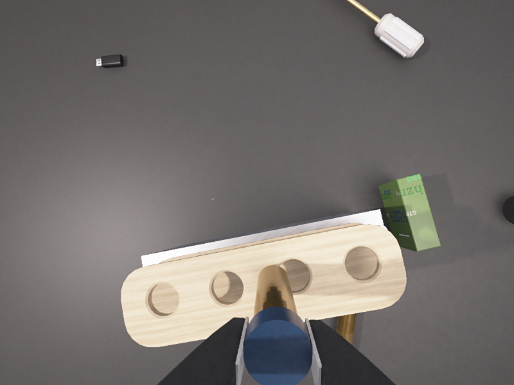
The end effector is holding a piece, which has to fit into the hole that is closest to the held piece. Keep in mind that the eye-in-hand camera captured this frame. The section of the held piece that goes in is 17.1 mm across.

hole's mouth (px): [293, 276]
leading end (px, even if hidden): [273, 280]
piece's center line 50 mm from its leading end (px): [275, 309]
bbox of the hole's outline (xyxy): [276, 259, 310, 293]
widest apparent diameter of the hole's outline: 34 px
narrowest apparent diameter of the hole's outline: 33 px
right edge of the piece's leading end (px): [287, 280]
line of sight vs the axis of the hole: 9 degrees
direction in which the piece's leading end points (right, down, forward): [0.03, 0.01, 1.00]

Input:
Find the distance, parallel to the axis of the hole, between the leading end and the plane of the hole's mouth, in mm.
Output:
Hard to tell when looking along the axis: probably 0 to 11 mm. A side view would help.
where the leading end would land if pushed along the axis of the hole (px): [273, 279]
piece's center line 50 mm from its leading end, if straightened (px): [266, 301]

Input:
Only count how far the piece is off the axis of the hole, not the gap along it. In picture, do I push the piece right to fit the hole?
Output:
Yes

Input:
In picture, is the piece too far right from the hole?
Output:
No

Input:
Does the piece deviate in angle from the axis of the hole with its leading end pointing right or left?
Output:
left

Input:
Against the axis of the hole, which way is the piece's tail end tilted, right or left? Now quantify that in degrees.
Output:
right, 4 degrees

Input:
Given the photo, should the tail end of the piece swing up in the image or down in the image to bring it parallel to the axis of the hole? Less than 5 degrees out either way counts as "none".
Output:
none

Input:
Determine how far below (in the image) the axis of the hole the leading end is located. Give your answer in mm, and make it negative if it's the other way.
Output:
+1.9

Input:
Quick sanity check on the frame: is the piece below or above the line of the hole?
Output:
Below
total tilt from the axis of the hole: 5 degrees
